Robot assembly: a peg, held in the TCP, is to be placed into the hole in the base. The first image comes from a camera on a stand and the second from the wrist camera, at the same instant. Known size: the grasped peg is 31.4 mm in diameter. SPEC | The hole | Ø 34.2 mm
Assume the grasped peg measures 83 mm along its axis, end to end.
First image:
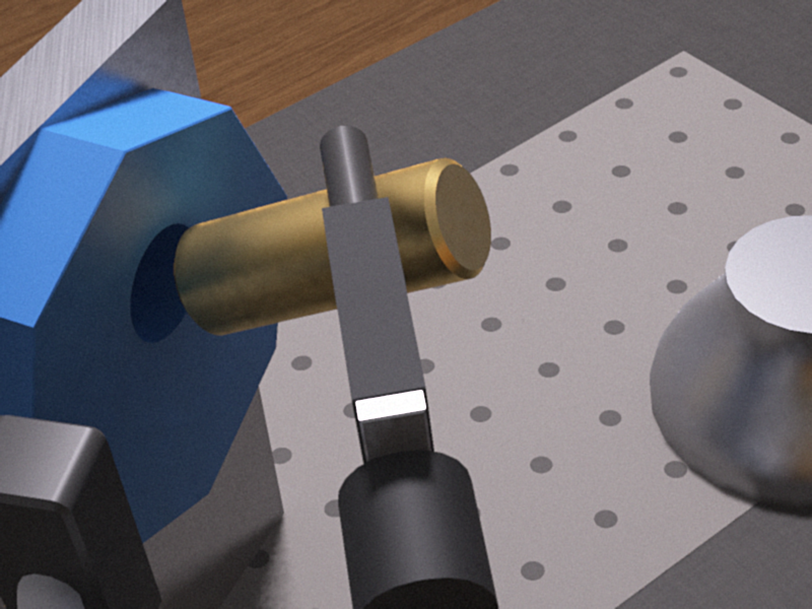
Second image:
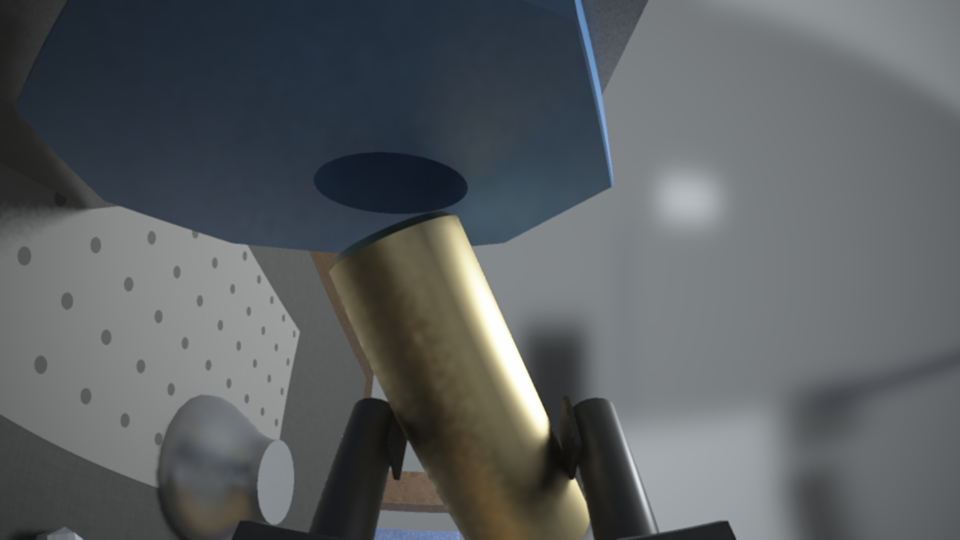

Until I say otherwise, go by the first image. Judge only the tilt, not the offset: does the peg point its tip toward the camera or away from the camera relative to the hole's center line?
Away
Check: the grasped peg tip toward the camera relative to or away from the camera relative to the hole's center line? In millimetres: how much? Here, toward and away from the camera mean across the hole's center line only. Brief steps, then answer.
The first image: tip at (206, 280), hole at (165, 283)
The second image: tip at (390, 237), hole at (390, 188)
Let g be the gap along the axis, d the offset away from the first image's camera, and s the offset downward in the first image
s ≈ -3.8 mm
In the first image it looks 10.3 mm out along the axis: 0.87 g + 0.5 d = 10.3
In the second image it looks 0.8 mm across the axis (right is positive): -0.61 d - 0.79 s = 0.8
Solving: g = 9.8 mm, d = 3.6 mm
=> Away, 3.6 mm
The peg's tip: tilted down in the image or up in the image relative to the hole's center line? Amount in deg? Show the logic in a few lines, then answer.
Tip at (206, 280)
50 mm back along its center line: (355, 243)
If it were straight, that would be at (365, 327)
The difference has a component of 76.8 px up in the image
At about 3.79 px/mm, that's 76.8 / 3.79 = 20.3 mm
Its rear end leans asin(20.3 / 50) = 24° that way, so its tip points down in the image
=> Down, 24°
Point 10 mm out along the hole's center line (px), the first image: (196, 292)
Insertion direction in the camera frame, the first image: [-0.89, -0.25, 0.38]
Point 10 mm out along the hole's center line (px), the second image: (387, 231)
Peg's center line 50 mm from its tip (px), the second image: (481, 434)
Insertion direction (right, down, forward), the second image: [0.00, -0.98, 0.21]
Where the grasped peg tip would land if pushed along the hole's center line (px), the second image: (393, 197)
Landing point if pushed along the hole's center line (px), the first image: (176, 272)
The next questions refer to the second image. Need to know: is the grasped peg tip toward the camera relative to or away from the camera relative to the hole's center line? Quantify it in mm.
Away, 5.3 mm
